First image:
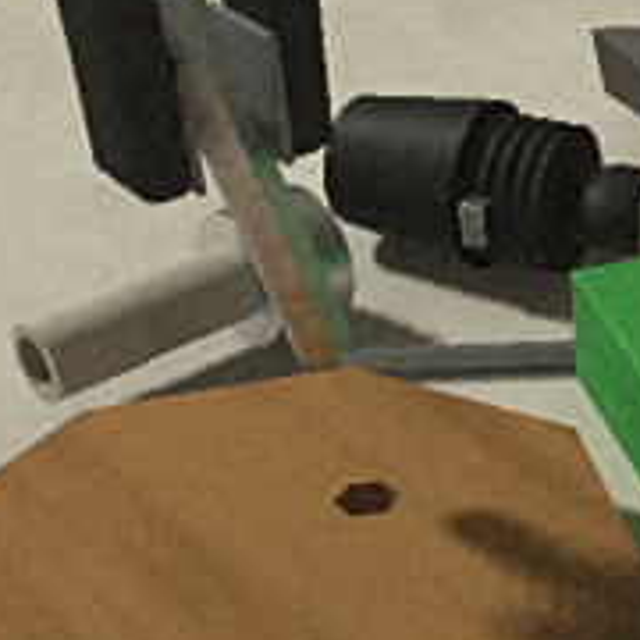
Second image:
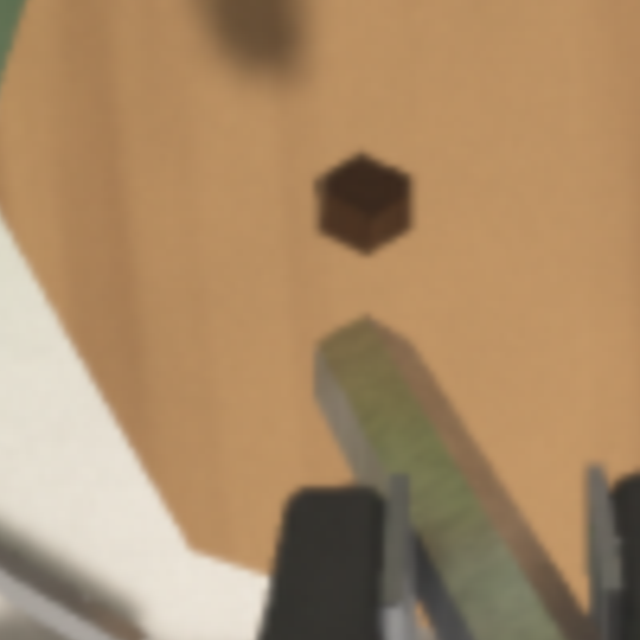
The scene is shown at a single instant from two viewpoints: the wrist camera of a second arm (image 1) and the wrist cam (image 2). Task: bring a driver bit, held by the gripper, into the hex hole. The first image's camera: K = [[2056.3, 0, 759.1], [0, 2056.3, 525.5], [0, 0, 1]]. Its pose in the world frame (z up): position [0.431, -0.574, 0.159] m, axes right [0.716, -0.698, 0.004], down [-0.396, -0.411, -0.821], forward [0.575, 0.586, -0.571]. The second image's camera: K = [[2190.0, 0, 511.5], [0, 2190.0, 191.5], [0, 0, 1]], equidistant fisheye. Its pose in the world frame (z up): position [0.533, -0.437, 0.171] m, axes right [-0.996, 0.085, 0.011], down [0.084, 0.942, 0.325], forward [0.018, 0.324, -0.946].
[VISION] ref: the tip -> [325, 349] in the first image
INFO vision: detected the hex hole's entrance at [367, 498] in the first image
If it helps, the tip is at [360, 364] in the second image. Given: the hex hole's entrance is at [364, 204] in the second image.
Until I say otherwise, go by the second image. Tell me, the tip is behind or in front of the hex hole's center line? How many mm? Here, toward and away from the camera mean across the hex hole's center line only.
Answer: 4.6 mm behind
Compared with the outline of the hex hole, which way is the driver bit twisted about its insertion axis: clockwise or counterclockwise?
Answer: It's twisted clockwise.
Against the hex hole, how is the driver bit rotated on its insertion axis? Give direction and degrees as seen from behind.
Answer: Clockwise 8°
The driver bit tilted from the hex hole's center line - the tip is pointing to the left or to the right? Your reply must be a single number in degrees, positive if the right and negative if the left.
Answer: -15
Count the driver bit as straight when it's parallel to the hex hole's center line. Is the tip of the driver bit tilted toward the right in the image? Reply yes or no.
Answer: no
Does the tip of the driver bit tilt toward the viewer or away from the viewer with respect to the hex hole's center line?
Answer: Away
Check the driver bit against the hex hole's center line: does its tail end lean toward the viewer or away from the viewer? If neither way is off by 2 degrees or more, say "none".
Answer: Toward
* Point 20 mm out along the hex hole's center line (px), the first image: [350, 363]
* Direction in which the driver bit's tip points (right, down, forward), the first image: [0.19, 0.69, 0.70]
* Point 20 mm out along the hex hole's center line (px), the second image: [348, 300]
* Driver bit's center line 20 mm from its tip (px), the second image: [428, 484]
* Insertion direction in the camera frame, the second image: [-0.01, -0.32, 0.95]
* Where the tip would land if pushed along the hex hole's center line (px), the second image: [373, 262]
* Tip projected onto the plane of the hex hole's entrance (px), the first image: [343, 484]
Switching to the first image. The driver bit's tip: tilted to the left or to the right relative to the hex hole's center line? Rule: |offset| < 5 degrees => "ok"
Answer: Right
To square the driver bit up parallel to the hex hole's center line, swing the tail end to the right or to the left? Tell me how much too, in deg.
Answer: 13 degrees right
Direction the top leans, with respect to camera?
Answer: Toward the camera.
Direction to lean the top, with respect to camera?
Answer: Away from the camera.
